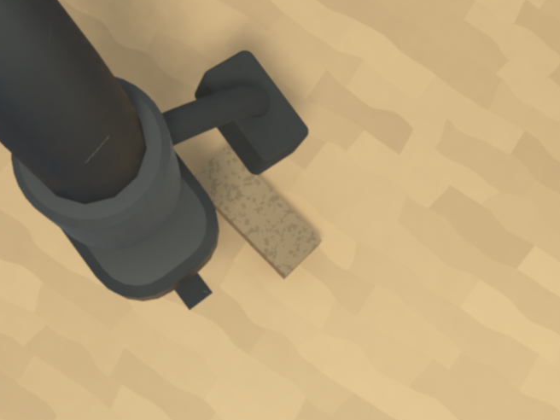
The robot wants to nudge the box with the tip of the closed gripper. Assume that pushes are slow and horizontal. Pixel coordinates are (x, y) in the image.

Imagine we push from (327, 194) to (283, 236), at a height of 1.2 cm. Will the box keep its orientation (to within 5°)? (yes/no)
no
